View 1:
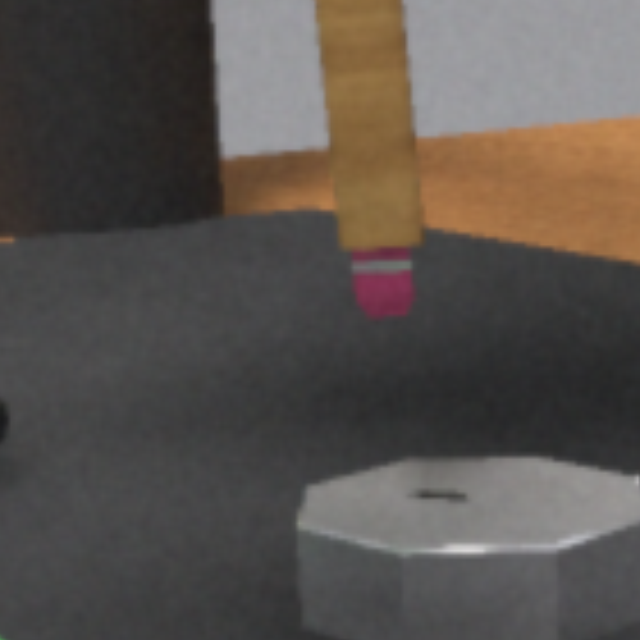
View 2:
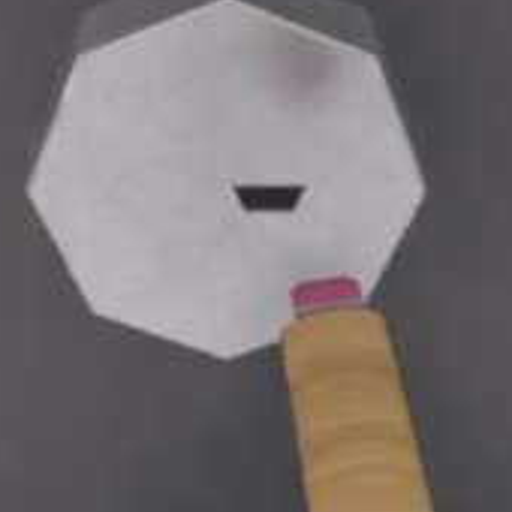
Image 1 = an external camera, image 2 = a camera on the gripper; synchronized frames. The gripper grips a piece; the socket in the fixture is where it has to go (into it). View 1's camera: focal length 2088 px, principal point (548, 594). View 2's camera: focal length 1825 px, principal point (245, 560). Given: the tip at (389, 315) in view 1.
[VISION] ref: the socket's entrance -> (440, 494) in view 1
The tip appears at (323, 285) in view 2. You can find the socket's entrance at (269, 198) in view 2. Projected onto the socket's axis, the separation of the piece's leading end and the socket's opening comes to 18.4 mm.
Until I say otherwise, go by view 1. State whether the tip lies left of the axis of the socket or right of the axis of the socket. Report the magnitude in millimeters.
left, 4.4 mm

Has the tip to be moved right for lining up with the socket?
yes

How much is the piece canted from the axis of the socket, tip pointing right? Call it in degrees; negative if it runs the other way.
+3

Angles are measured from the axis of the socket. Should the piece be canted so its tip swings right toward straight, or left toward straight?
Left

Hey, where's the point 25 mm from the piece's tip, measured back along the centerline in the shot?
(363, 54)

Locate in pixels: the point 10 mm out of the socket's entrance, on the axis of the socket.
(437, 398)

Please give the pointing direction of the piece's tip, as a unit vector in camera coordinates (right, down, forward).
[0.07, 0.95, 0.30]

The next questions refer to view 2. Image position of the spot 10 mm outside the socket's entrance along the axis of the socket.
(271, 251)

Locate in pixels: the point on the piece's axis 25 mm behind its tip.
(358, 452)

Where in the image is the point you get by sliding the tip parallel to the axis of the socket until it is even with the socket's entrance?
(314, 183)

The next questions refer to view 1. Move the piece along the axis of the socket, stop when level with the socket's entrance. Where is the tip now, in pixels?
(396, 495)
